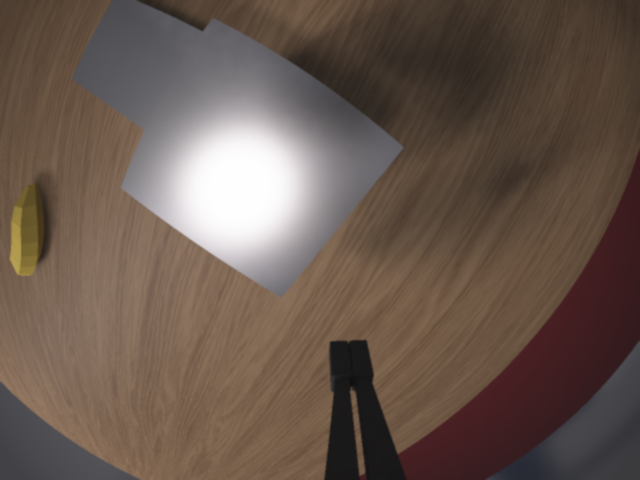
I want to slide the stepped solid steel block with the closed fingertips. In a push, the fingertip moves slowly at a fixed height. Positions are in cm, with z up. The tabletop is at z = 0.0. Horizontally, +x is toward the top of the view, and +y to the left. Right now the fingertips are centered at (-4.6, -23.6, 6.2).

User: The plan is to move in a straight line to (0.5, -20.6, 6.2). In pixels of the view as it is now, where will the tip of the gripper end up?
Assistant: (246, 209)

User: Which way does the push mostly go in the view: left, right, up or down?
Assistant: up

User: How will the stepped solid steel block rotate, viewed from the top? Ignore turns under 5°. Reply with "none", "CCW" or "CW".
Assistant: none

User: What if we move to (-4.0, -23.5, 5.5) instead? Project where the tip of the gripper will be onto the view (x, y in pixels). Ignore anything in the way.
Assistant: (345, 325)

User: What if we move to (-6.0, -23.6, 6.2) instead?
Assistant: (345, 374)
